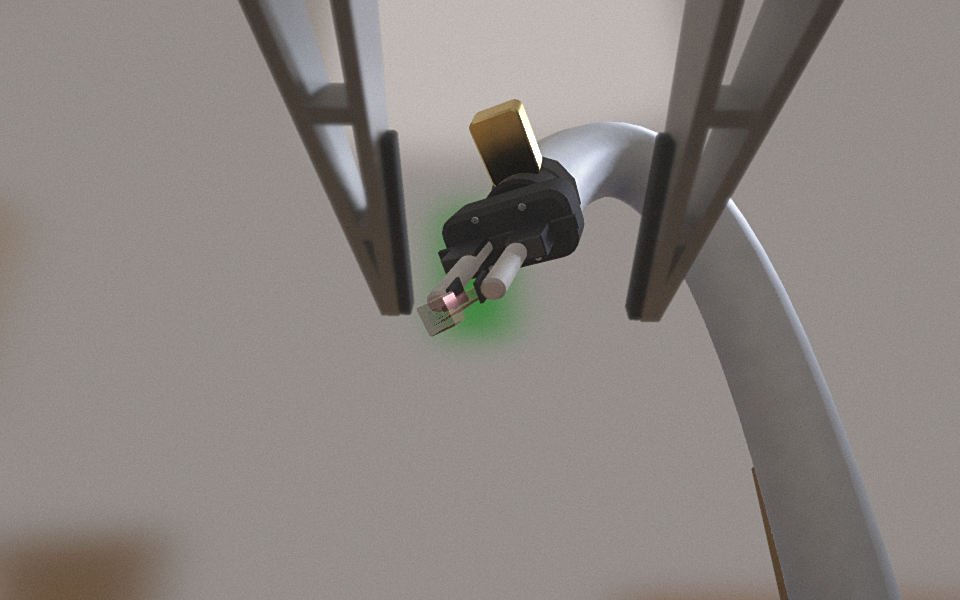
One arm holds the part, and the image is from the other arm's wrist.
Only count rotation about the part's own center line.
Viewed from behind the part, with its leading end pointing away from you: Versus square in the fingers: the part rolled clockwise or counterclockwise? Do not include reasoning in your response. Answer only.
clockwise
